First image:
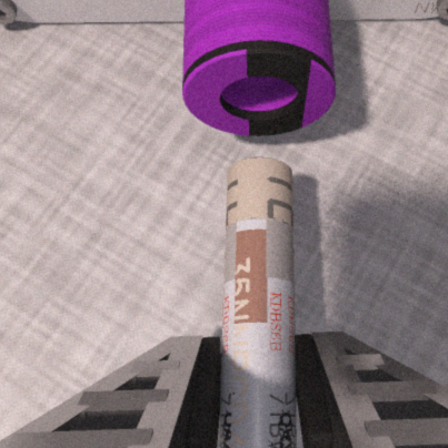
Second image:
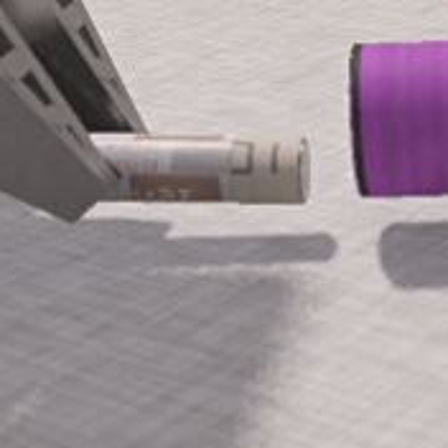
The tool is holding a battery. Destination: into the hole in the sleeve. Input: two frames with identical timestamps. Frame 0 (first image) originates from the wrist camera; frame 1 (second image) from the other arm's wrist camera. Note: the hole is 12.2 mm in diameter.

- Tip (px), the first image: (260, 171)
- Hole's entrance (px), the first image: (259, 99)
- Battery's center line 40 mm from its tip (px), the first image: (257, 435)
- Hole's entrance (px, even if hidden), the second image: (357, 121)
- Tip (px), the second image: (306, 171)
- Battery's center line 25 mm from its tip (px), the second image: (143, 169)
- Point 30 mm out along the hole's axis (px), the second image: (157, 127)
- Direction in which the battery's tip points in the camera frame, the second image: [1.00, 0.01, 0.00]
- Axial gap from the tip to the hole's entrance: 8.4 mm
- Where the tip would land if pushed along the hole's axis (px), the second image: (360, 169)
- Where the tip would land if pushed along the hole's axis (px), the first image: (258, 125)
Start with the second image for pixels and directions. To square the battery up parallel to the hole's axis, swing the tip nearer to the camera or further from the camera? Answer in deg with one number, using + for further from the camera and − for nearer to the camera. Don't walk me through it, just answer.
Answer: 1
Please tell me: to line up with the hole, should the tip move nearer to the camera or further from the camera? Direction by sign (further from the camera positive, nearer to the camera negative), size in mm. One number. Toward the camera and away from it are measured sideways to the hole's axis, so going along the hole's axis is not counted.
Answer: -2.6
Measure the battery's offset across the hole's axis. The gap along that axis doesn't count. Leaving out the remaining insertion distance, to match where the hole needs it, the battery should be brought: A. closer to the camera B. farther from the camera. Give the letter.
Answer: A
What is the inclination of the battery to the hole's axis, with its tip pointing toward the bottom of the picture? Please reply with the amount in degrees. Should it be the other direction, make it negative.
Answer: 2
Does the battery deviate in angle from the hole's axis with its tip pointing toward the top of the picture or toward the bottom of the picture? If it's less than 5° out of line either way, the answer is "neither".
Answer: neither
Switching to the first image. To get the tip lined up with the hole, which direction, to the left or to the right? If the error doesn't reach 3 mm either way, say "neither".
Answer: neither
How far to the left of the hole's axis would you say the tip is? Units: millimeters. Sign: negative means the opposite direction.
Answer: 0.2
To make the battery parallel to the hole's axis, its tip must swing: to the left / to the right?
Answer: Left
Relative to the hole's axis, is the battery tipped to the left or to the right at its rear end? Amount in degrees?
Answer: Left, 2°
